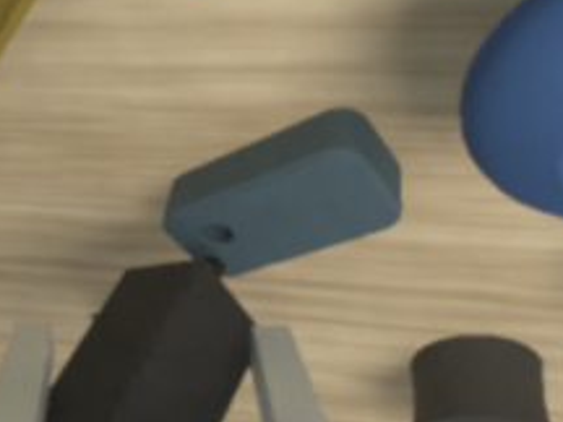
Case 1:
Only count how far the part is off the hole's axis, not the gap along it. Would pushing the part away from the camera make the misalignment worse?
Yes
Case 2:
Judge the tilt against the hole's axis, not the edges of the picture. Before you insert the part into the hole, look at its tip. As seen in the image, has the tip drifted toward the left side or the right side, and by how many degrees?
The right side, 16 degrees
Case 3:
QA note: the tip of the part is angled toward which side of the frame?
Right
